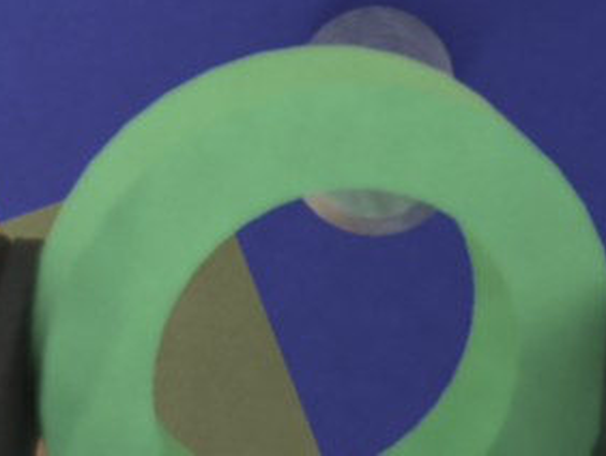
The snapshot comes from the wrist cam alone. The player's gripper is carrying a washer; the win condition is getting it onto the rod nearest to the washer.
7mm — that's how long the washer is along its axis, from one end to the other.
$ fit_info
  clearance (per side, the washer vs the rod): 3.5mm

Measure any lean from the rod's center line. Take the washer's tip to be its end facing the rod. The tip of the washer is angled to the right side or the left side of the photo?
It is angled to the left side.
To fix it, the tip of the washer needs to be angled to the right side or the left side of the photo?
It needs to be angled to the right side.
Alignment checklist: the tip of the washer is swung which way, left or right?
left
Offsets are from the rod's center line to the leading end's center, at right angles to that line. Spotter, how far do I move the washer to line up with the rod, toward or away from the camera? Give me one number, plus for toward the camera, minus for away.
+2.3 mm
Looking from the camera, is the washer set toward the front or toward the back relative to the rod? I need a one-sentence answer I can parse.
It is set toward the back.
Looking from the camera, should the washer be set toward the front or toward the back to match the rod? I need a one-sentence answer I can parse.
It should be set toward the front.
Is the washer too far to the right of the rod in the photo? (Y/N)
N
